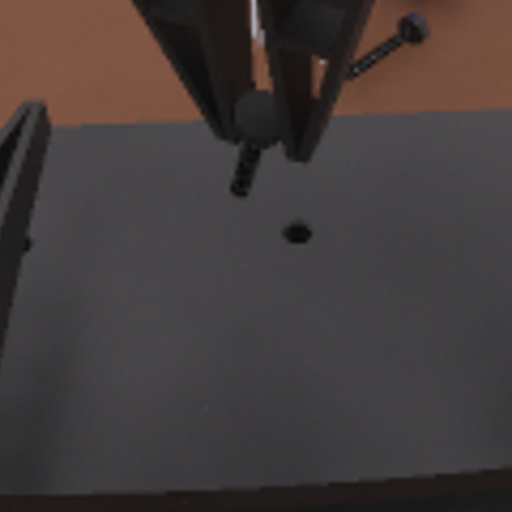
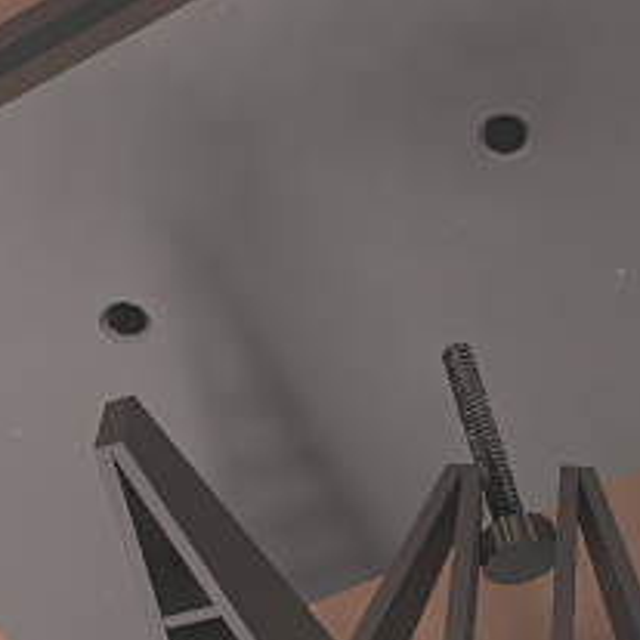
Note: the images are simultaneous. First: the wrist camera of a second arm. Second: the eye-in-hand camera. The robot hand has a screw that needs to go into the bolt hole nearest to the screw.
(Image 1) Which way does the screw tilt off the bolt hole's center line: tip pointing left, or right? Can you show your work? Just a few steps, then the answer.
Tip at [240, 189]
20 mm back along its center line: [258, 128]
If it were straight, that would be at [239, 88]
The difference has a component of 20.4 px right
At about 7.72 px/mm, that's 20.4 / 7.72 = 2.6 mm
Its tail end leans asin(2.6 / 20) = 7° that way, so its tip points left
Final answer: left

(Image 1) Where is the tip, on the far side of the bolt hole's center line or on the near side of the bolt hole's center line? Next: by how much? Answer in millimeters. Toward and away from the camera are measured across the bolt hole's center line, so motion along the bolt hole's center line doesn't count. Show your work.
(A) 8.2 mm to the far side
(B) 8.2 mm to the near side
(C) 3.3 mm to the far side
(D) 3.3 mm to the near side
Image 1: tip at [240, 189], bolt hole at [297, 230]
Image 2: tip at [456, 352], bolt hole at [505, 138]
Let g be the gap along the axis, d the offset away from image 1's camera, and s the offset to the right in image 1
s ≈ -8.9 mm
In image 1 it looks 5.6 mm out along the axis: 0.63 g + 0.77 d + 0.03 s = 5.6
In image 2 it looks 19.5 mm out along the axis: 0.52 g - 0.78 d - 0.34 s = 19.5
Solving: g = 19.4 mm, d = -8.2 mm
Final answer: B

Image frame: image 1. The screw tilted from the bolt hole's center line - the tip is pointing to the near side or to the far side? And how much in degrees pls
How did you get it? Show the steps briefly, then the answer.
Tip at [240, 189]
20 mm back along its center line: [258, 128]
If it were straight, that would be at [239, 88]
The difference has a component of 33.2 px to the near side
At about 5.38 px/mm, that's 33.2 / 5.38 = 6.2 mm
Its tail end leans asin(6.2 / 20) = 18° that way, so its tip points to the far side
Final answer: far side, 18 degrees
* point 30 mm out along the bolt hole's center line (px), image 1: [304, 97]
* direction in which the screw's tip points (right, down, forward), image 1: [-0.17, 0.44, 0.88]
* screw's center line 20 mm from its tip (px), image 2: [510, 525]
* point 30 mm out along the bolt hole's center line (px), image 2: [507, 324]
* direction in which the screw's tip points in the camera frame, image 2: [-0.26, -0.81, 0.53]
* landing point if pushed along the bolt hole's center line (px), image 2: [459, 235]
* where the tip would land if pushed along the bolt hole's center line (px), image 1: [241, 270]

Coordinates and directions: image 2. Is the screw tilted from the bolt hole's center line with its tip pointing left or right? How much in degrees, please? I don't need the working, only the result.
left, 15 degrees

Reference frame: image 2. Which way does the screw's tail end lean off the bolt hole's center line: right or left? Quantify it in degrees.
right, 15 degrees

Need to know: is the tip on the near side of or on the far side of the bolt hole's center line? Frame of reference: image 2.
far side

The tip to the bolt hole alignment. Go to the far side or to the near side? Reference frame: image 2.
near side
